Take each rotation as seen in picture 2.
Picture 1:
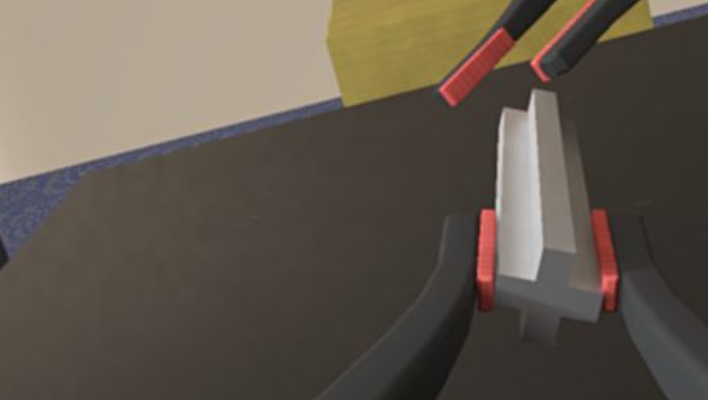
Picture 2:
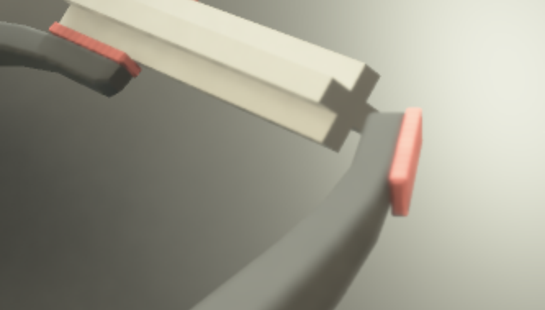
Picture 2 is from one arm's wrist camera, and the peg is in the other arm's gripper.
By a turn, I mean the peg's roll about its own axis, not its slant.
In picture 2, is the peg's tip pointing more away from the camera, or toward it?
toward
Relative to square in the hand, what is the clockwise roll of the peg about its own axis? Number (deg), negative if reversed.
-12
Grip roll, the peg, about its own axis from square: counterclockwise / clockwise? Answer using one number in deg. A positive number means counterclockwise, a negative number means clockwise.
12
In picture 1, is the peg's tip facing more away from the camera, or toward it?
away
